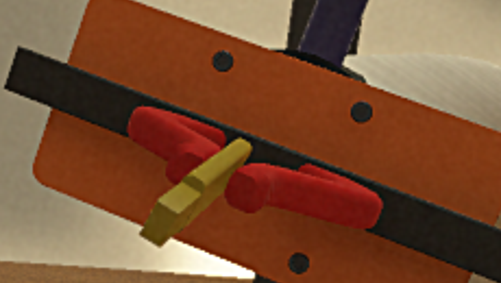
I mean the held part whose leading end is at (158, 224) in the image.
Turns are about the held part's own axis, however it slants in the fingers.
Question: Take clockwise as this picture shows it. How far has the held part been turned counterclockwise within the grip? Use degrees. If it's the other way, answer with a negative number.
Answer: -9.6
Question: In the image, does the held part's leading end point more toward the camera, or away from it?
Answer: Toward
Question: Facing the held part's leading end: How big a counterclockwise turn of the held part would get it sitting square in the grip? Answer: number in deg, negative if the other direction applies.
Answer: 9.6
